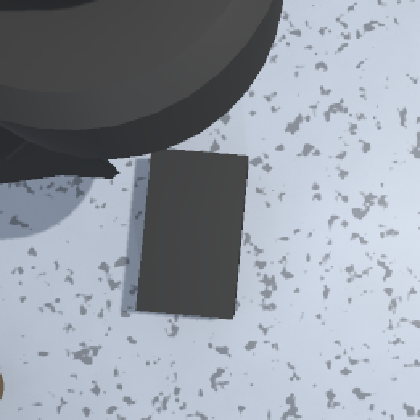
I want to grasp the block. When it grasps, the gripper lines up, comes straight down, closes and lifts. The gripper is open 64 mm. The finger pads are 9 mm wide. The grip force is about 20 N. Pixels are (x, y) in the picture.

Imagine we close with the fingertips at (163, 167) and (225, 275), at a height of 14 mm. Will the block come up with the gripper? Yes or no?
No
